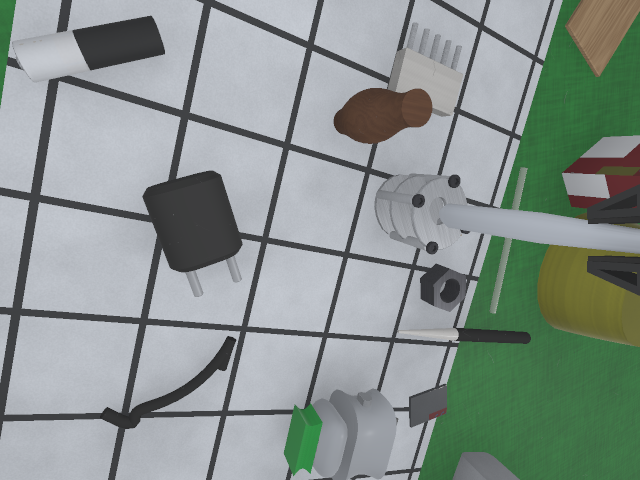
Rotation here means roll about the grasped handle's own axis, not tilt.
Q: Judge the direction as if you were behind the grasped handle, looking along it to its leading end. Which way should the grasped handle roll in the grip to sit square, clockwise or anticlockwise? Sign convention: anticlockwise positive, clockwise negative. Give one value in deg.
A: -29
